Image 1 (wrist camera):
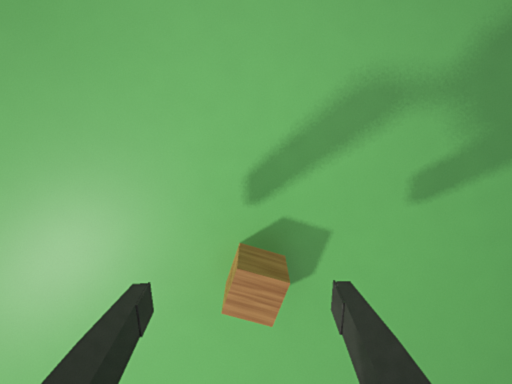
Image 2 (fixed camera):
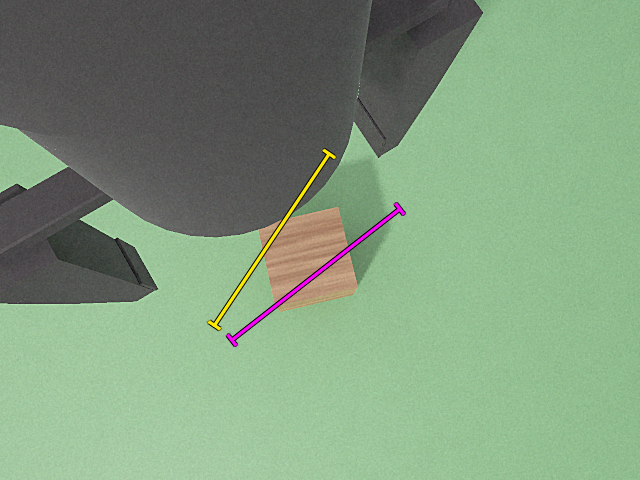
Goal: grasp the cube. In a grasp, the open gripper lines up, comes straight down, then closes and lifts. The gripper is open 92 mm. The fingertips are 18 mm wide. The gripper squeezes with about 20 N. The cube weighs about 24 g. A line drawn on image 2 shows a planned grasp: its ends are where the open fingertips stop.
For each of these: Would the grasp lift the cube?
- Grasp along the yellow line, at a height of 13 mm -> No
